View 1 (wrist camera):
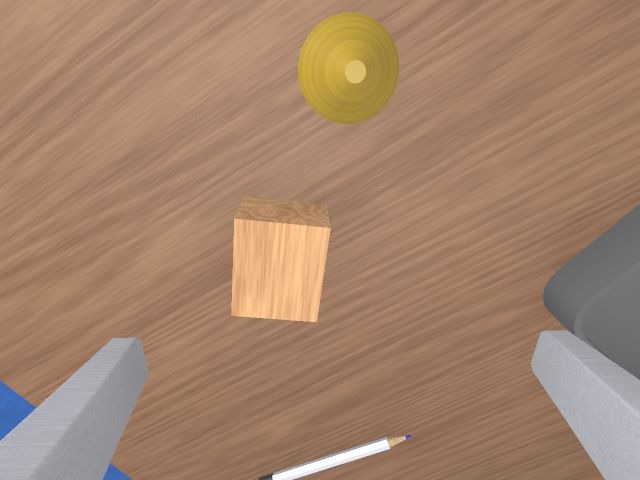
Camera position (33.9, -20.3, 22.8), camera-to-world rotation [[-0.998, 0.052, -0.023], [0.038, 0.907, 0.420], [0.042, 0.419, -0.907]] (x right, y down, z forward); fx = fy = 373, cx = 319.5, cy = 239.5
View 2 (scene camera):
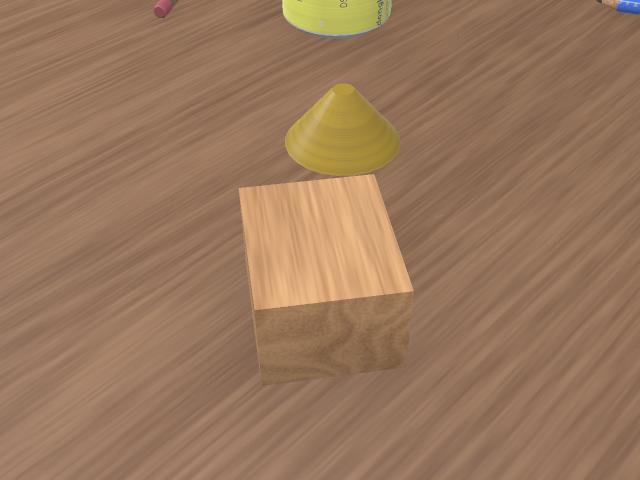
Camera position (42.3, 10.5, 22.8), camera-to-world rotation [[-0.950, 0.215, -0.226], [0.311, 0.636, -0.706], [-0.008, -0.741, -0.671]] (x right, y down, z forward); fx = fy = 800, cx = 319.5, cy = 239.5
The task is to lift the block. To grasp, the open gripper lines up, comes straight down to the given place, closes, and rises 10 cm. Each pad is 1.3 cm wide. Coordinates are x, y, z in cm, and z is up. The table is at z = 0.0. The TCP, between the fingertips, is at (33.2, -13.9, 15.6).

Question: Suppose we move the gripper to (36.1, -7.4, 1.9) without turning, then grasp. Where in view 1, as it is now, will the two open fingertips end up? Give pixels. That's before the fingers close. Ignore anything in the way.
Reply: (204, 288) and (353, 287)

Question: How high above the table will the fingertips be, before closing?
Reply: 1.9 cm

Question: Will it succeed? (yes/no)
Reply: yes
